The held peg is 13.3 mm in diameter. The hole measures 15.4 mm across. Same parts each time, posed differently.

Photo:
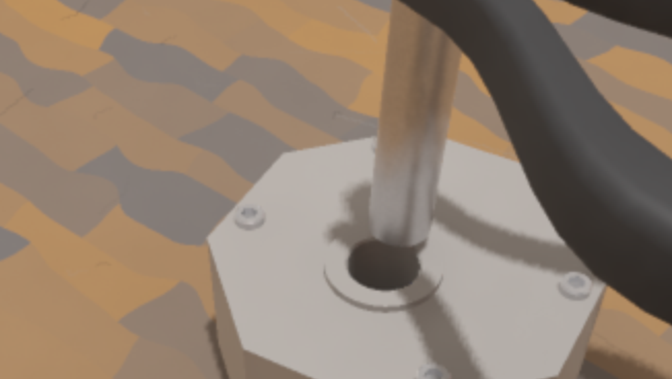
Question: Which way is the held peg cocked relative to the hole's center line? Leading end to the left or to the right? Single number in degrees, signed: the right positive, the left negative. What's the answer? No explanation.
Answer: -2.1

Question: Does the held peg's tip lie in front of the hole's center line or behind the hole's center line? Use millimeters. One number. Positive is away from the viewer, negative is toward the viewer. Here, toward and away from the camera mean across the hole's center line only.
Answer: 7.4

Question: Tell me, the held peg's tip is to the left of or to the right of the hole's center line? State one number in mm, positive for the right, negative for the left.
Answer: 2.5

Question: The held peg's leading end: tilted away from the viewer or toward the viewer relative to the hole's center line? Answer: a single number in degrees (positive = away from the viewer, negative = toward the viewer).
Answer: 1.4

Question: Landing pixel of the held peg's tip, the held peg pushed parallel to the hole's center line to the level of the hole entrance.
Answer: [397, 239]

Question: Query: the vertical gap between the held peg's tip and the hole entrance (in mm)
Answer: 3.0 mm

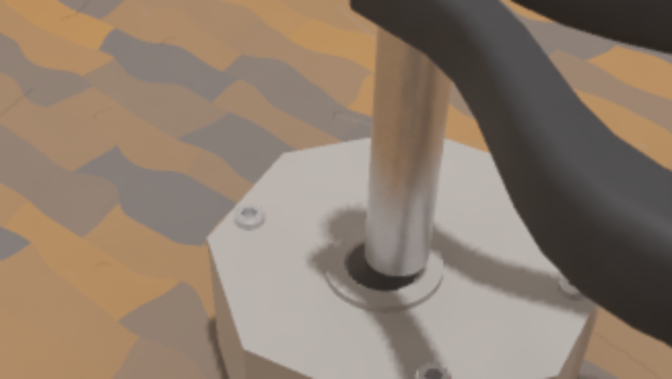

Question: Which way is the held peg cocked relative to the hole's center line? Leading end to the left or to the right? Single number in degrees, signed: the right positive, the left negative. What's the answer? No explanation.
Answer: 0.0

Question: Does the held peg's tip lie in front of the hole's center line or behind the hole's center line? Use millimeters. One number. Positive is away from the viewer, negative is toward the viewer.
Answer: -0.8

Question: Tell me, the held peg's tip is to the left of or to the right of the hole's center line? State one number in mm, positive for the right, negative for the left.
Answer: 2.5

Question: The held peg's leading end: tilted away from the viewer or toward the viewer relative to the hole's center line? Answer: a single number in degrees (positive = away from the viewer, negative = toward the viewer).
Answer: 1.5

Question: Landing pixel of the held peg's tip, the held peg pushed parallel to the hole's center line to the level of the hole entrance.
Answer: [395, 266]

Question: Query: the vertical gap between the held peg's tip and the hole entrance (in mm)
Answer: 2.6 mm

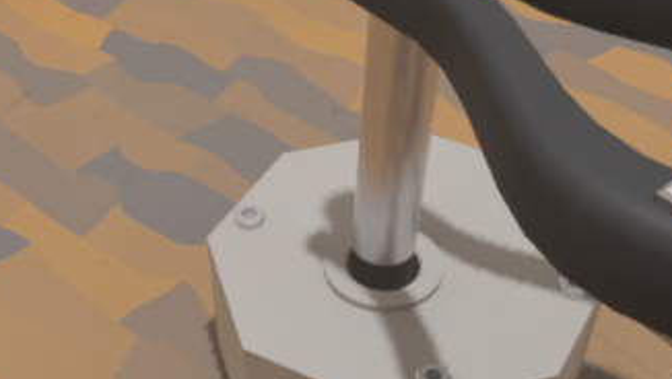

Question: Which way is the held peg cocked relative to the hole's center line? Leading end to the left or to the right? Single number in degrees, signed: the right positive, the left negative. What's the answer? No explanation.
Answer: -1.2

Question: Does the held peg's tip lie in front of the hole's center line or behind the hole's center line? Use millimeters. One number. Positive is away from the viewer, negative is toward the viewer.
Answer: 2.6

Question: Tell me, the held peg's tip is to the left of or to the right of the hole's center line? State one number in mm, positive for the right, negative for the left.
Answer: -0.3

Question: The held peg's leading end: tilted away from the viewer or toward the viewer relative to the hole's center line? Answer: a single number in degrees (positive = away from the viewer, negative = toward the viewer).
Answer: 0.1

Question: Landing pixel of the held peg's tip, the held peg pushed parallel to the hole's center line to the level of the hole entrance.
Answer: [382, 254]

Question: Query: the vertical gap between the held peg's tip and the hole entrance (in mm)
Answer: 1.8 mm

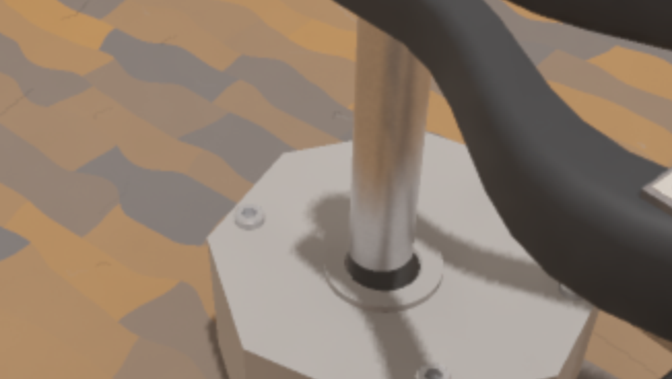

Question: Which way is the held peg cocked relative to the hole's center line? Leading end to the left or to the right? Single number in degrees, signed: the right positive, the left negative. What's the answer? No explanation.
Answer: 0.1

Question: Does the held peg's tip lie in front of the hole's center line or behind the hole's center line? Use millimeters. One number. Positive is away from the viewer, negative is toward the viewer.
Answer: 0.3

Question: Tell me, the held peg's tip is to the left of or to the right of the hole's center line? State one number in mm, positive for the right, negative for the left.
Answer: -0.8

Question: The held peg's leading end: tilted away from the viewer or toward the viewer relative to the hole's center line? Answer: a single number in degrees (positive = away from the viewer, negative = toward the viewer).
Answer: -0.3

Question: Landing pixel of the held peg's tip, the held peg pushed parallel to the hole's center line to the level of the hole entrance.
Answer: [379, 261]

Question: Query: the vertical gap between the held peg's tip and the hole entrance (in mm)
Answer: 2.3 mm
